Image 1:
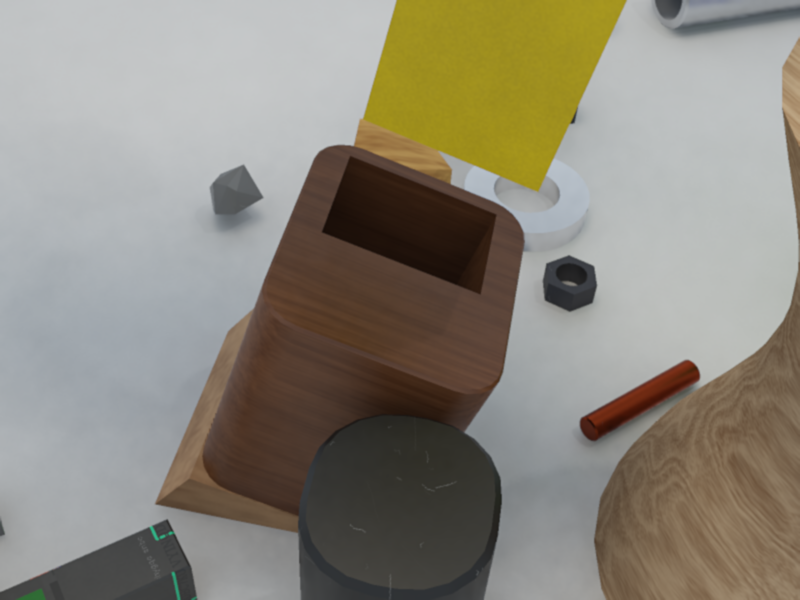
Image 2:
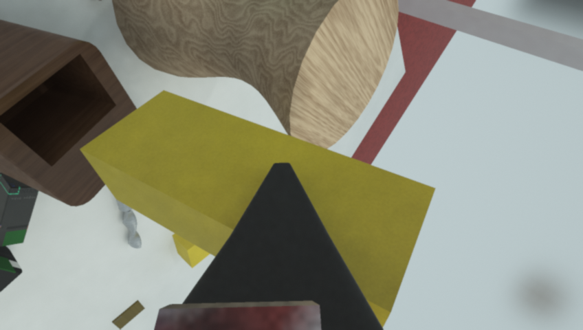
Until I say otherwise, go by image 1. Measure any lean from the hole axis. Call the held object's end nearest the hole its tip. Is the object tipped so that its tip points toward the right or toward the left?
Its tip points toward the right.
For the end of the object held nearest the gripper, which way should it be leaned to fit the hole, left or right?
right
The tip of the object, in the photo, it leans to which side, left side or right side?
right
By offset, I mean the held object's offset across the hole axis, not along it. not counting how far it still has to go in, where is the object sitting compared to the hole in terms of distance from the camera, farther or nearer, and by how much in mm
nearer, 6 mm
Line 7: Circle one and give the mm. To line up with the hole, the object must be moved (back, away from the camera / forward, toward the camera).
Back, away from the camera, 6 mm
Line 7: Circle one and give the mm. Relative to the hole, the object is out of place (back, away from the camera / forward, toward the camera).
Forward, toward the camera, 6 mm
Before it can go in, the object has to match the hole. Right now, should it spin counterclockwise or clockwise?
counterclockwise
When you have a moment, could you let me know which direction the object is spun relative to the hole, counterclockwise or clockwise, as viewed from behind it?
Clockwise
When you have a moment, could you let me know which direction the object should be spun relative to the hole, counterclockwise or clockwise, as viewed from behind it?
Counterclockwise
